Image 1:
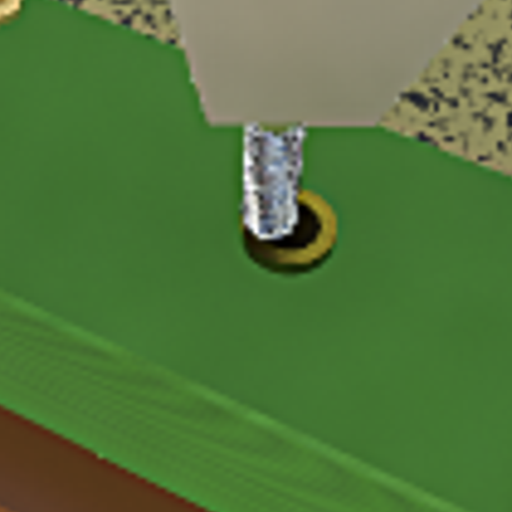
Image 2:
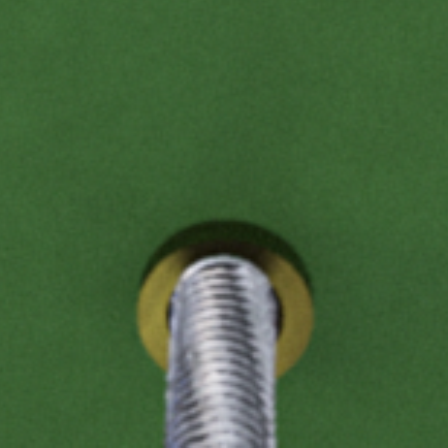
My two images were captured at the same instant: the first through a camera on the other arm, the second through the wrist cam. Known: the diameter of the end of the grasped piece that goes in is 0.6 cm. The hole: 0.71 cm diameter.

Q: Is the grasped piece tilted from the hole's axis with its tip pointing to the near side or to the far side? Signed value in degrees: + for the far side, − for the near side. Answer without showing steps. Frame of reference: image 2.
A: 0
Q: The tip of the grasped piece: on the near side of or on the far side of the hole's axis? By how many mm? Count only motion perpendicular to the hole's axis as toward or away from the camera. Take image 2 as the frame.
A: 2.2 mm to the near side
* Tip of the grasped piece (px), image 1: (269, 217)
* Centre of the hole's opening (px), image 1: (288, 224)
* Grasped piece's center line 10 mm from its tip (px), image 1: (273, 160)
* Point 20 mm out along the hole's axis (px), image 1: (299, 105)
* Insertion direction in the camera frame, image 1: [0.04, 0.67, 0.74]
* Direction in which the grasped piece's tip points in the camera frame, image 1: [0.04, 0.67, 0.74]
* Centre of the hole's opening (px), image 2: (225, 316)
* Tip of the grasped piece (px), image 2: (224, 297)
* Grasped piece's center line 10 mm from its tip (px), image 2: (220, 409)
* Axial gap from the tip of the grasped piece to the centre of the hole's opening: 1.3 mm
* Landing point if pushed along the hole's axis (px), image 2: (224, 284)
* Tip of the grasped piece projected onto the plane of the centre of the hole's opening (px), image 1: (268, 224)
